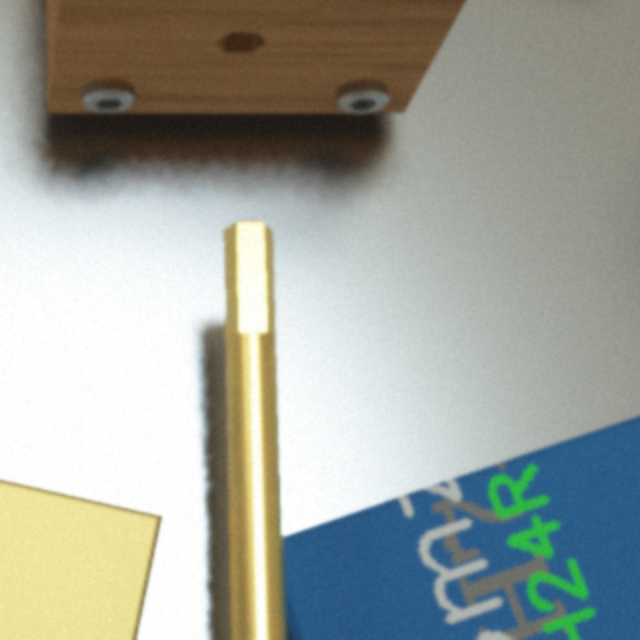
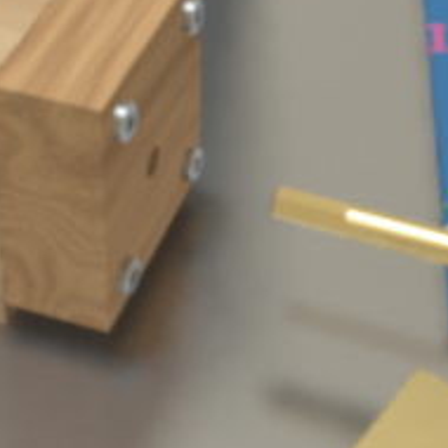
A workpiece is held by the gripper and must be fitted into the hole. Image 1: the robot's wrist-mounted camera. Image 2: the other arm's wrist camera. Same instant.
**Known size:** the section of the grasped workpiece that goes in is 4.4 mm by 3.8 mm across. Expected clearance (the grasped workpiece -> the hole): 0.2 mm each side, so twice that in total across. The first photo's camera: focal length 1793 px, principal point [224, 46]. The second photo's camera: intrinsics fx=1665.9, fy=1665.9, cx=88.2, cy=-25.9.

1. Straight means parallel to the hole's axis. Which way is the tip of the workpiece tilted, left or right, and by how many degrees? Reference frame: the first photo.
Right, 2 degrees
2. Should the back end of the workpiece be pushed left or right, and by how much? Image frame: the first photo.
Right, 2°
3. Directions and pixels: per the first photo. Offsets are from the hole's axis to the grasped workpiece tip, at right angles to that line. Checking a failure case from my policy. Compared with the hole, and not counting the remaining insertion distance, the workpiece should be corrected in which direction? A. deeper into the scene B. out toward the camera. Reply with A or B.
B
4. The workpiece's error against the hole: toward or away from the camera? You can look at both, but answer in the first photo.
Away
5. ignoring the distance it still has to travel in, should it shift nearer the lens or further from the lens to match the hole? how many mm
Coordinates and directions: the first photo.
nearer the lens, 1.4 mm
